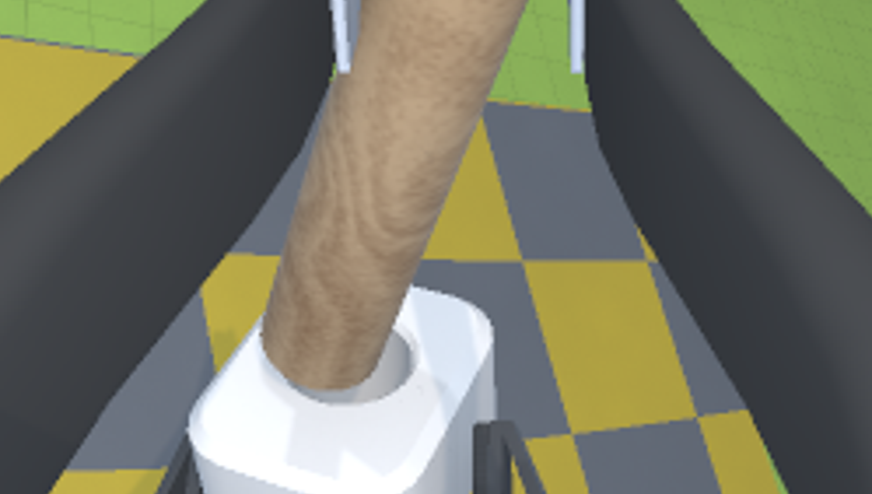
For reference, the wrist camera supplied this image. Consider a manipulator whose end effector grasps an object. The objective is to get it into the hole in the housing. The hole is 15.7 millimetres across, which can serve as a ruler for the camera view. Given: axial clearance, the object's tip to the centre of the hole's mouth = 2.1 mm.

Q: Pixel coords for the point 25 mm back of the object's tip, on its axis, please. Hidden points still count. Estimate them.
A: [362, 222]
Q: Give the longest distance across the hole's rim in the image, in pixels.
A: 124
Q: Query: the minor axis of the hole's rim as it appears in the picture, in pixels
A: 85
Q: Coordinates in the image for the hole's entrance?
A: [349, 355]
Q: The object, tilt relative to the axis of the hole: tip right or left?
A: left
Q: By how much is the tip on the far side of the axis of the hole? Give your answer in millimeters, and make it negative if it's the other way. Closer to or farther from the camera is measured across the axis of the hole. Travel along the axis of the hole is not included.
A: -0.4
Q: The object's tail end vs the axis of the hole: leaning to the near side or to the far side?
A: near side
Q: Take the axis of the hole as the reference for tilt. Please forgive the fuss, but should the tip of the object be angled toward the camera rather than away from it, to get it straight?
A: Yes
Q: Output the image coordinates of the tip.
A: [317, 348]
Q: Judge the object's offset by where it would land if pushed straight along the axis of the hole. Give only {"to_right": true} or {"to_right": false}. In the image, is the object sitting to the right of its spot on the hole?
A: {"to_right": false}
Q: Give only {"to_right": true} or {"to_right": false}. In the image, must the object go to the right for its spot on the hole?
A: {"to_right": true}
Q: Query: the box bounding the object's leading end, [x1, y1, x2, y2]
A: [273, 312, 361, 386]
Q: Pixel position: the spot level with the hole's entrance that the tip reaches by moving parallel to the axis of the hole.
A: [319, 360]
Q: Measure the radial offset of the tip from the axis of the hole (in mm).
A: 3.8
